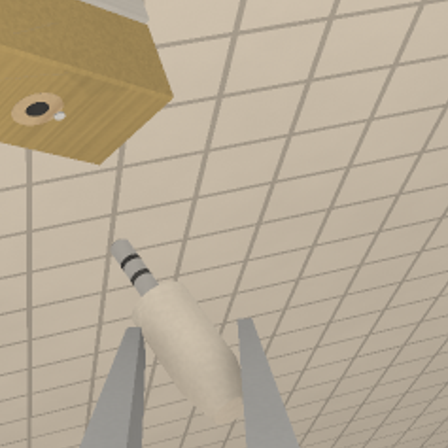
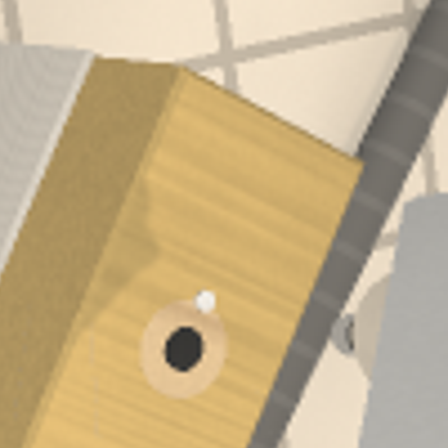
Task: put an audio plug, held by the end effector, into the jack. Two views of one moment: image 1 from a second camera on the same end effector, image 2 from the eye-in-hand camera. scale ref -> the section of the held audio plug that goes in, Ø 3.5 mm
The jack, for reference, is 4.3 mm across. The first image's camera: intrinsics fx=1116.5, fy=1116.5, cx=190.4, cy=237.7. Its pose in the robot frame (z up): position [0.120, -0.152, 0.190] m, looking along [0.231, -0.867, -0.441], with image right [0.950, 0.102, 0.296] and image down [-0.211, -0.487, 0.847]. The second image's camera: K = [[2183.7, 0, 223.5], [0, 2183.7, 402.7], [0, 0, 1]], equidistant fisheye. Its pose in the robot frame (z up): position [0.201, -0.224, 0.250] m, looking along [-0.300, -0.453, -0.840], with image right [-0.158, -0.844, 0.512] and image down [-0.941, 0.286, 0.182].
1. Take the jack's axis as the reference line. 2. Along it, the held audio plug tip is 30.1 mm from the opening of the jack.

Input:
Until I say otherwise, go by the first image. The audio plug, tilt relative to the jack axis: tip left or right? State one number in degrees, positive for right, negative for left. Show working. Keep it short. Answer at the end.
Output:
Tip at (118, 244)
30 mm back along its center line: (210, 378)
If it were straight, that would be at (169, 409)
The difference has a component of 47.3 px right
At about 6.53 px/mm, that's 47.3 / 6.53 = 7.2 mm
Its rear end leans asin(7.2 / 30) = 14° that way, so its tip points left
Answer: -14

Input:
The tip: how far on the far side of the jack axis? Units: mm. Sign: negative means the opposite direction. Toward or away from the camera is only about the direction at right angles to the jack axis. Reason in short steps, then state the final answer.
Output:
The first image: tip at (118, 244), jack at (37, 109)
The second image: tip at (349, 334), jack at (183, 349)
Let g be the gap along the axis, d the offset away from the first image's camera, and s the offset to the right in the first image
s ≈ 6.5 mm
In the first image it looks 25.0 mm out along the axis: 0.82 g + 0.57 d - 0.01 s = 25.0
In the second image it looks -5.3 mm across the axis (down is positive): -0.66 d - 0.75 s = -5.3
Solving: g = 30.1 mm, d = 0.6 mm
Answer: +0.6

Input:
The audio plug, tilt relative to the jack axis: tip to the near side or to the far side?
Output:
far side

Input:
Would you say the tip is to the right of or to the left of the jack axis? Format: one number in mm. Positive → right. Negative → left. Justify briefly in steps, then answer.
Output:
Tip at (118, 244), jack at (37, 109)
Gap along the axis ≈ 30.1 mm
Pushed straight in, it lands at (73, 100)
Its miss has a component of 36.5 px right
Scale that way ≈ 5.64 px/mm
Offset = 36.5 / 5.64 = 6.5 mm
Answer: +6.5
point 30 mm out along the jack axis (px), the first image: (80, 253)
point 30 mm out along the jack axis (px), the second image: (364, 407)
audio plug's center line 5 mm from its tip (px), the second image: (371, 334)
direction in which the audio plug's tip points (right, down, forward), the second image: [-0.30, -0.03, 0.95]
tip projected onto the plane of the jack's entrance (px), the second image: (167, 284)

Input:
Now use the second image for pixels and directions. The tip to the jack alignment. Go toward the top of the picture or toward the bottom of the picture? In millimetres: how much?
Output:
down, 5.3 mm

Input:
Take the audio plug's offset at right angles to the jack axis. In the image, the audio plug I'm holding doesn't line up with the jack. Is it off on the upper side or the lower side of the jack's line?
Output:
upper
